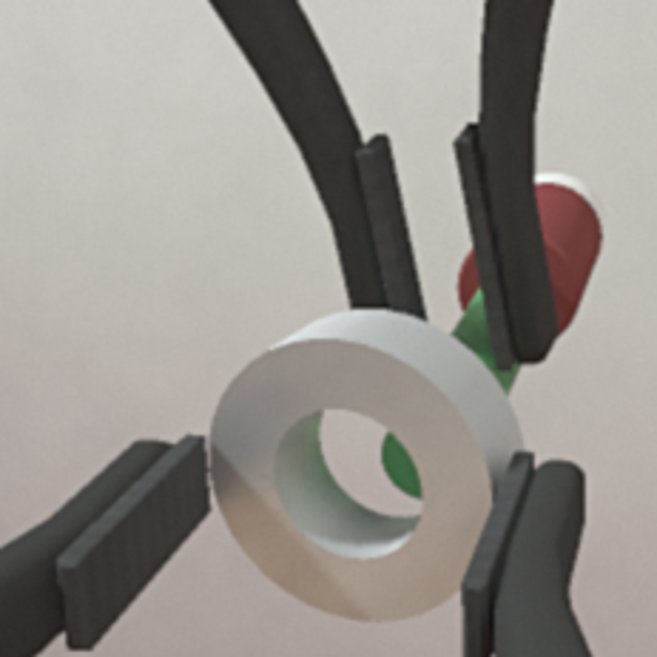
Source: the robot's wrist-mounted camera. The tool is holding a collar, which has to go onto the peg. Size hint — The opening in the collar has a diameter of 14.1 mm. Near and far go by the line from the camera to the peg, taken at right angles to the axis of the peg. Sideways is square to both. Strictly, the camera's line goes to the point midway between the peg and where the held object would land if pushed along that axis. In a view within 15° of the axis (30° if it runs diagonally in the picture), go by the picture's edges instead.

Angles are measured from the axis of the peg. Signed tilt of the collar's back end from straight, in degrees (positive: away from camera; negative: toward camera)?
+7°

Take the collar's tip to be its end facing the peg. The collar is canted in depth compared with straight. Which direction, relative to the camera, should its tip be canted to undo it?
Away from the camera

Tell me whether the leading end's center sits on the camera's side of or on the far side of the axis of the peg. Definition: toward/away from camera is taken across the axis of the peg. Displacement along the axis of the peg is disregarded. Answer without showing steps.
Camera's side

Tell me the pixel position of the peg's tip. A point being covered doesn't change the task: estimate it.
(428, 457)

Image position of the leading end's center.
(389, 447)

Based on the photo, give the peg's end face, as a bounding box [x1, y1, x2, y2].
[381, 412, 475, 501]

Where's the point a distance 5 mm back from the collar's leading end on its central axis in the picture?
(366, 468)

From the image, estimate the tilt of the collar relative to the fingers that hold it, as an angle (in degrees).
12

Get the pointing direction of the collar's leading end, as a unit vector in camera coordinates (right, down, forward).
[0.24, -0.34, 0.91]

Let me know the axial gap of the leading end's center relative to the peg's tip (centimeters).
0.51

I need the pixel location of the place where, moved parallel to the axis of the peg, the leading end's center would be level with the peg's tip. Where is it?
(402, 427)

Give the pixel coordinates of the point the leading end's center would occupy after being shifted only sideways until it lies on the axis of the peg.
(416, 478)
